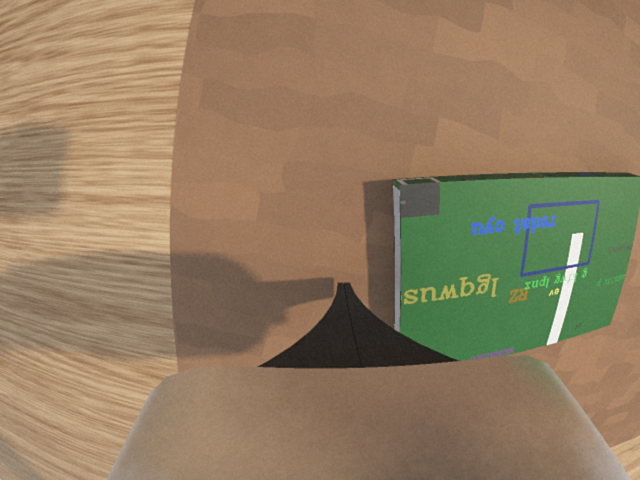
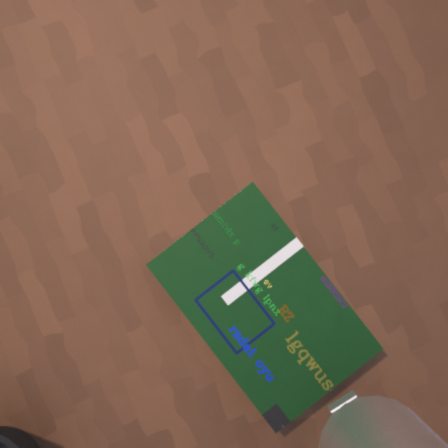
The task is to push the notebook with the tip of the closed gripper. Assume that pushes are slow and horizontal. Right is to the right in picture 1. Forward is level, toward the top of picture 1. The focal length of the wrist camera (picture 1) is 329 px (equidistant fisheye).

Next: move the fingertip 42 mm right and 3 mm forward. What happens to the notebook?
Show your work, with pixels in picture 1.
The push goes from [343, 291] to [444, 282].
In picture 1, it goes mostly right.
The center of mass is at [535, 269].
The push's line passes through the center of mass.
Pushing right, through the center of mass, slides it with almost no turn.
Answer: It slides along with almost no turn.

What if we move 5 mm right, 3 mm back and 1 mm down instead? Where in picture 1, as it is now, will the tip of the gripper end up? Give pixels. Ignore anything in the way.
[355, 296]

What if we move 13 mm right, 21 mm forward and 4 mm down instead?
[377, 237]

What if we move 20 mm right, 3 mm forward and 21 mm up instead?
[405, 312]

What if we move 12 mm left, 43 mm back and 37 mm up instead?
[313, 436]
